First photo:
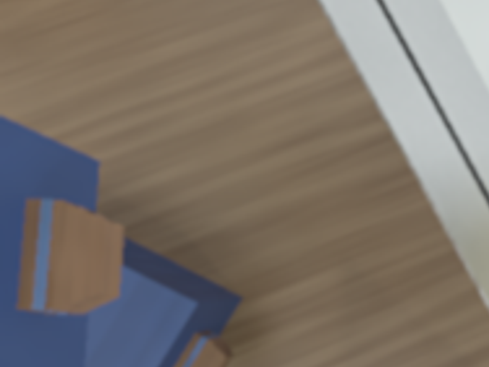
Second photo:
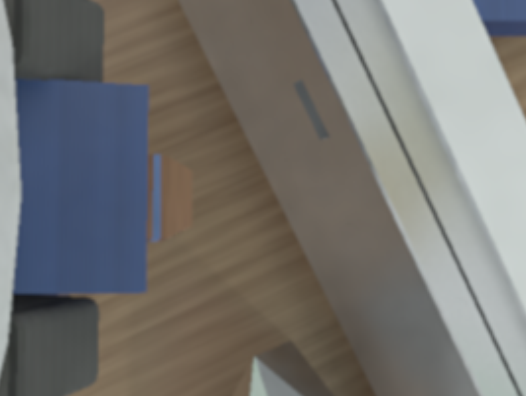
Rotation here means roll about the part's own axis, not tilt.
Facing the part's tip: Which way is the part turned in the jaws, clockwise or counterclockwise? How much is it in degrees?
7.7° clockwise
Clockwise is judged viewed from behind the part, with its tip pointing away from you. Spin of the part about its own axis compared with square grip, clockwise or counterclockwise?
counterclockwise
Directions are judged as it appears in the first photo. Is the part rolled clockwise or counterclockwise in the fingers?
clockwise
